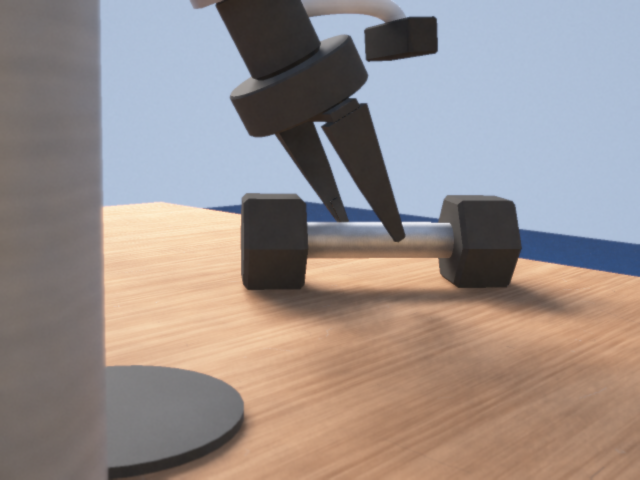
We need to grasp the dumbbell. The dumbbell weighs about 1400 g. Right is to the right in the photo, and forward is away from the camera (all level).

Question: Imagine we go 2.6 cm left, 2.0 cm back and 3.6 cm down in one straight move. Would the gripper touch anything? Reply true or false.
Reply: true
